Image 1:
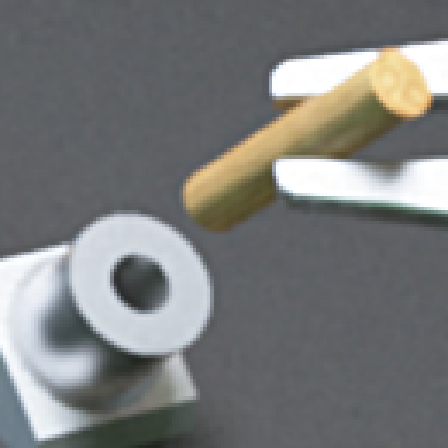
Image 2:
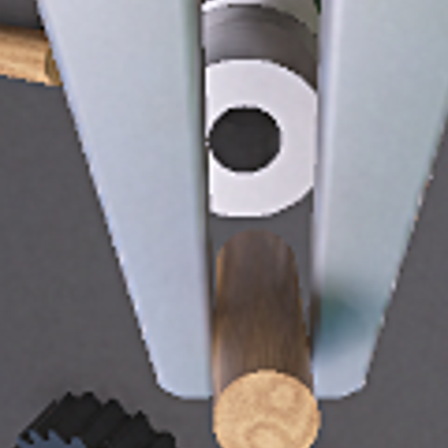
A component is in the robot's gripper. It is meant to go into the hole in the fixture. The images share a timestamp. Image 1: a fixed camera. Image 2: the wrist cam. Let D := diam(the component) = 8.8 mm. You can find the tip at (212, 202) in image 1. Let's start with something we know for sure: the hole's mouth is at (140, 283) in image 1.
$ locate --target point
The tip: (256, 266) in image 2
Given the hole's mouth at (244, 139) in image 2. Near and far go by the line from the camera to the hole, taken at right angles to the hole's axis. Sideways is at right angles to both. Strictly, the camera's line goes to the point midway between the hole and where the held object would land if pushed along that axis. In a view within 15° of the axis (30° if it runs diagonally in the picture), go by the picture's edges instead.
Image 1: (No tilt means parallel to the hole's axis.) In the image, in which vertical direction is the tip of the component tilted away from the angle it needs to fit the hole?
Up
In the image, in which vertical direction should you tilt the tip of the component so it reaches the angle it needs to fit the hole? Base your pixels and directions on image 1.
Down
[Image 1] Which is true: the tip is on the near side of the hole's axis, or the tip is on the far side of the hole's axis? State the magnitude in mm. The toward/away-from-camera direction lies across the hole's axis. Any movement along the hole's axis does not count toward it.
Near side, 3.2 mm
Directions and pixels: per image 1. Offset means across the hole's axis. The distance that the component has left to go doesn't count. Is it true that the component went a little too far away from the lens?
No
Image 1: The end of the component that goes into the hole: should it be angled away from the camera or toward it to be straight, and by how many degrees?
Away from the camera, 5°
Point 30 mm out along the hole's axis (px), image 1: (231, 203)
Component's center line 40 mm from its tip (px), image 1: (392, 87)
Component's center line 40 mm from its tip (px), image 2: (265, 412)
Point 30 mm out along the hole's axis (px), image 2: (245, 233)
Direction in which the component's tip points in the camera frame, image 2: [-0.02, -0.52, 0.86]
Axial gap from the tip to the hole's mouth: 31.3 mm
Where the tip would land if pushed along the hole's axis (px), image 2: (253, 164)
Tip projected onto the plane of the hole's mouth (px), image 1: (118, 286)
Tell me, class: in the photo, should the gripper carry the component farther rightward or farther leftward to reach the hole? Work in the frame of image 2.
It should carry it farther leftward.
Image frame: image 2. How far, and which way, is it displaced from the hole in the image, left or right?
1.1 mm right
